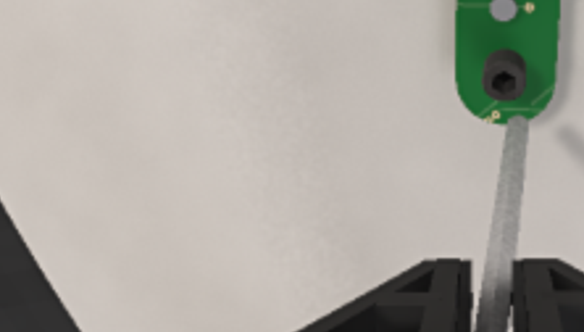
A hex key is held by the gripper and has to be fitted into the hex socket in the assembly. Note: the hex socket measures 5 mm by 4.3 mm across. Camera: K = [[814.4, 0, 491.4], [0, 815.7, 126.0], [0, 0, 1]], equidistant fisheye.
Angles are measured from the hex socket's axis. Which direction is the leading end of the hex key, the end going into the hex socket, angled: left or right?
right
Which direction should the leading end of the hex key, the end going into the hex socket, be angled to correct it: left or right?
left
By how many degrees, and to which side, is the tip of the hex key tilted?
2.1° to the right
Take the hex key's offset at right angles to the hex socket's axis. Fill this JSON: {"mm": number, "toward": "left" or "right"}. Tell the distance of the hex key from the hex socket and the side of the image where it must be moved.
{"mm": 3.3, "toward": "left"}
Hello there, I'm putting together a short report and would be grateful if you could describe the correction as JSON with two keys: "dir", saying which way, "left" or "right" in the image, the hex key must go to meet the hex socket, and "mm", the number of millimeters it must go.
{"dir": "left", "mm": 3.3}
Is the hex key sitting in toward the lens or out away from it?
out
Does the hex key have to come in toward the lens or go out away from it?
in
